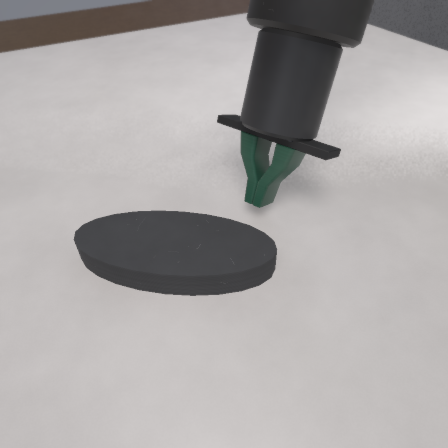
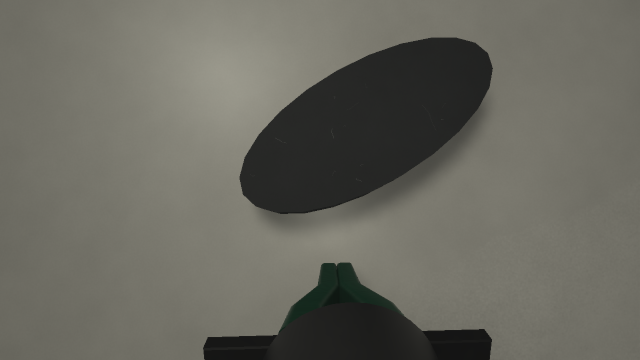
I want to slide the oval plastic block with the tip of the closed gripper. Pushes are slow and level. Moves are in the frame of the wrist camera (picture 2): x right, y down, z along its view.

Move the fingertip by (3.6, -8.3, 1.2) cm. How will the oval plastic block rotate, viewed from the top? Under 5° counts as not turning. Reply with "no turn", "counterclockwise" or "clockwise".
counterclockwise

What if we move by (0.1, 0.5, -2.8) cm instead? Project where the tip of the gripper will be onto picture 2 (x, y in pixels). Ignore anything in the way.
(341, 317)

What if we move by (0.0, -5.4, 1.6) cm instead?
(335, 172)
